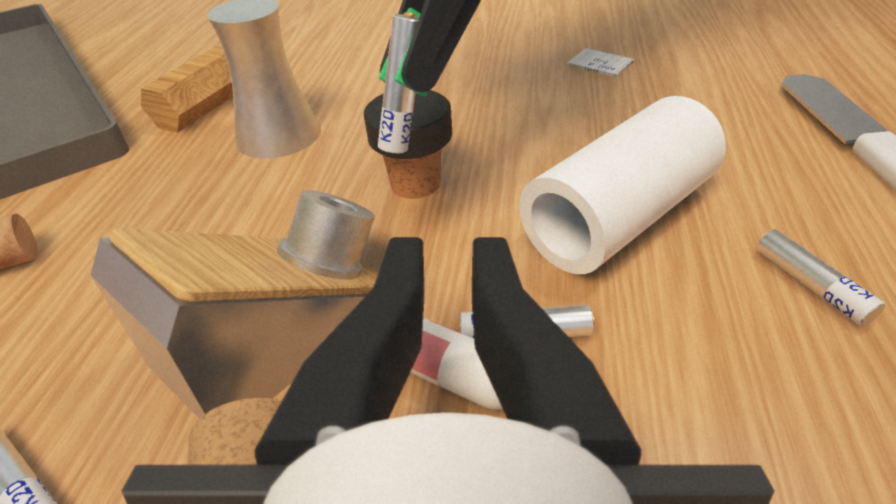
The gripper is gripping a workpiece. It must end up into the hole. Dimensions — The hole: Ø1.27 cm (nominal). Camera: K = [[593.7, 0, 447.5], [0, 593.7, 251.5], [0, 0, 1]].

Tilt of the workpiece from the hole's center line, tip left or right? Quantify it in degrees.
right, 11.9 degrees
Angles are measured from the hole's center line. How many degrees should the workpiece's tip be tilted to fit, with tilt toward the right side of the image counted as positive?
-11.9°
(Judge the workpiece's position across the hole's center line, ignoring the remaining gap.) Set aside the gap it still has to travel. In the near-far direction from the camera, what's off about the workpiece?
It's too far from the camera.
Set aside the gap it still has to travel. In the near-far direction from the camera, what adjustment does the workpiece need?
Move it nearer the camera.
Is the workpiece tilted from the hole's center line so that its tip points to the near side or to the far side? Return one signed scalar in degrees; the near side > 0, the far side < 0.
-13.7
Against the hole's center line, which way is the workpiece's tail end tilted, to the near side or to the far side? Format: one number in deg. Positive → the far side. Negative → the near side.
-13.7
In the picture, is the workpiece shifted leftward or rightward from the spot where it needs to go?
It's shifted rightward.
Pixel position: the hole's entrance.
[338, 203]
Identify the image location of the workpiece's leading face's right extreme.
[406, 150]
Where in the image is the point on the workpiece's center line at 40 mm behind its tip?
[407, 30]
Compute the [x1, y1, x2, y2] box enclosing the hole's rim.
[321, 197, 355, 210]
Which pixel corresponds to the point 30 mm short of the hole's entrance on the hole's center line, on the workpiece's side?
[366, 122]
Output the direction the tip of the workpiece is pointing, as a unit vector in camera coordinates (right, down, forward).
[-0.16, 0.88, 0.45]
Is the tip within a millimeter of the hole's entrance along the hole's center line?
no
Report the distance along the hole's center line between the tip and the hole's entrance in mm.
24.4 mm
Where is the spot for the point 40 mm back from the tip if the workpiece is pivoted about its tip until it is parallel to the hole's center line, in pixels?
[431, 36]
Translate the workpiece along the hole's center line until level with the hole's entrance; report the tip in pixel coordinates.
[370, 212]
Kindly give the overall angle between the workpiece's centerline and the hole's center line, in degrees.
18.1 degrees
